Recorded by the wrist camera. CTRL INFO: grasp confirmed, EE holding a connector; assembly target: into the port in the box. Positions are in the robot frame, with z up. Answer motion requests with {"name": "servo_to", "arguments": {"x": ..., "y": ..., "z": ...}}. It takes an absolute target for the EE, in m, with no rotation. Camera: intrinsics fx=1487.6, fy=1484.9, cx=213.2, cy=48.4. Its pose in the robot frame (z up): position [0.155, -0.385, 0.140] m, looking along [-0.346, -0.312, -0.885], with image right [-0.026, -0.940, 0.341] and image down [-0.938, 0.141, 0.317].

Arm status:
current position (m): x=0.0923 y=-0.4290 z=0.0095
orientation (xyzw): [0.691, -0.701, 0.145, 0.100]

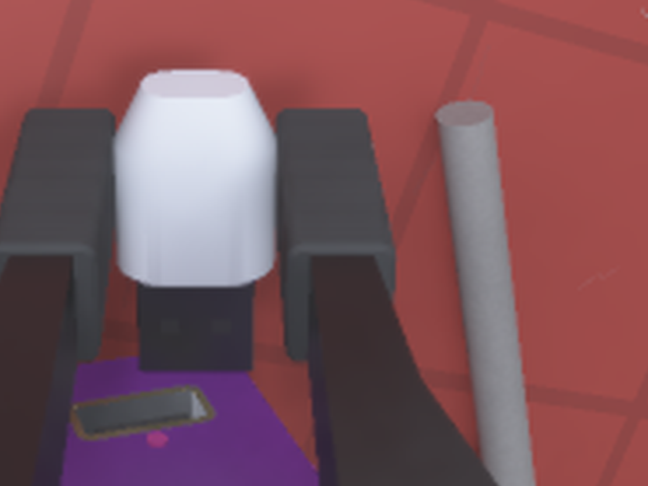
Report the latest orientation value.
[0.691, -0.701, 0.145, 0.100]
